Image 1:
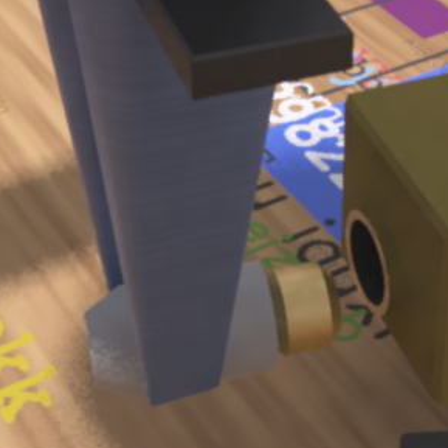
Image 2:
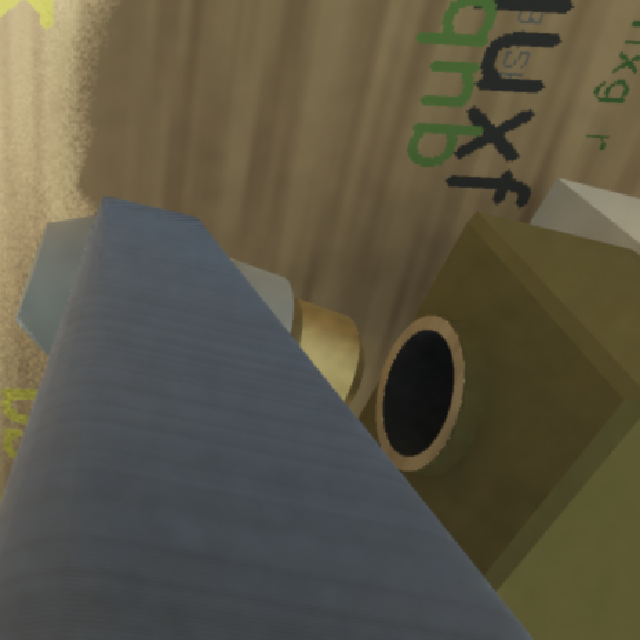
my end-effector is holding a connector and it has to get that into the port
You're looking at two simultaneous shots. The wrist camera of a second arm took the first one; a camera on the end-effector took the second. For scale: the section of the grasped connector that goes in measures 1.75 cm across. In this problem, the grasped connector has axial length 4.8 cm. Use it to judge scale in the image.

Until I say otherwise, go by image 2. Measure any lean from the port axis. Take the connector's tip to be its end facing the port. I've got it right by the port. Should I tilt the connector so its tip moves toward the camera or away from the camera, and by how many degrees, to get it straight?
Tip toward the camera, 3°
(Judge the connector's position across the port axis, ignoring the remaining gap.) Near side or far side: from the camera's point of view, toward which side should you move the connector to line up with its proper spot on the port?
Near side
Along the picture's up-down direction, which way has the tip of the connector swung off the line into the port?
Downward
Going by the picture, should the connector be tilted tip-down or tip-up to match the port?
tip-up
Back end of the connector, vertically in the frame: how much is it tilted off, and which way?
6°, up
